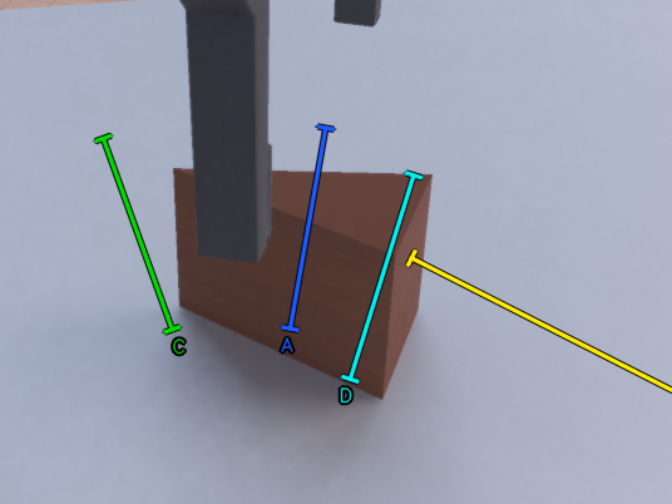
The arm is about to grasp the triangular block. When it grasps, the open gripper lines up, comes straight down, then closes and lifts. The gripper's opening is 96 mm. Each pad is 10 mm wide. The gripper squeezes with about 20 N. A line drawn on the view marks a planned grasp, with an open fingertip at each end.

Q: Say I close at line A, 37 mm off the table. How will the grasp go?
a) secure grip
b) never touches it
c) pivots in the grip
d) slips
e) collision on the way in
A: a
